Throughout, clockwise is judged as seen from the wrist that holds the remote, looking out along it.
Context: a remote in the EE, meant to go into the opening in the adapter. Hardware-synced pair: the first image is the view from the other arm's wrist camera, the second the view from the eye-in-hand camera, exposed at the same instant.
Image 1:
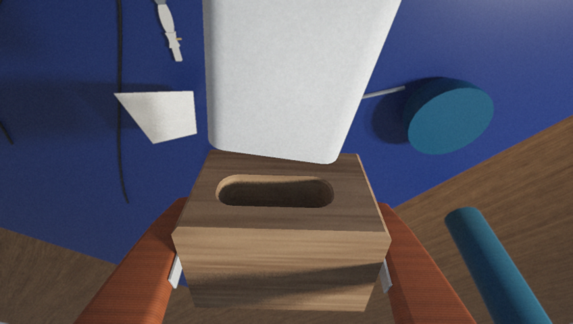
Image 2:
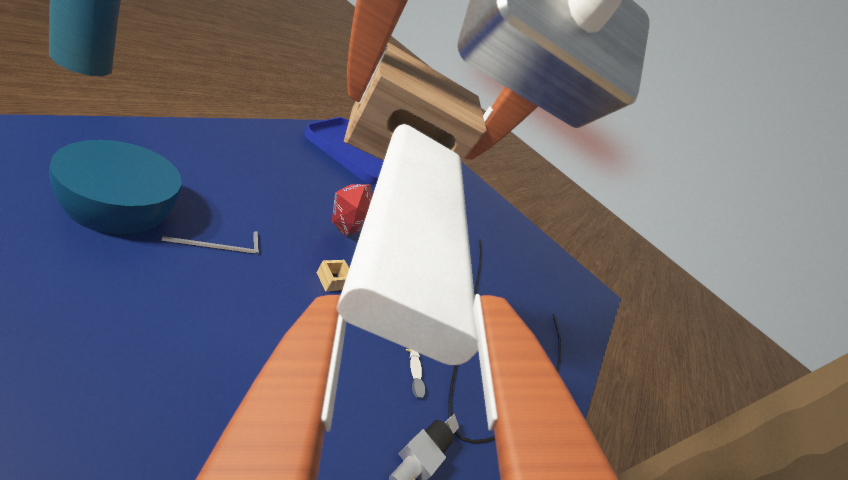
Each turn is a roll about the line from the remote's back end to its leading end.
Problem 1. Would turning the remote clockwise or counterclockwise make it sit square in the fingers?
counterclockwise
